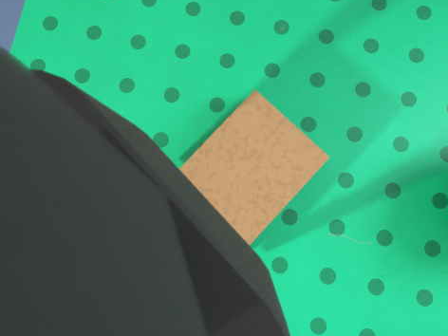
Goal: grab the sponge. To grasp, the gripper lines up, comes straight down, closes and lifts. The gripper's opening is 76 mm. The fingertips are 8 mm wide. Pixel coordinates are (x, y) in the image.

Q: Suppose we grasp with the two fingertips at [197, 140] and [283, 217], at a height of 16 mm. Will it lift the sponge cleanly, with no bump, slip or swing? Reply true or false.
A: true
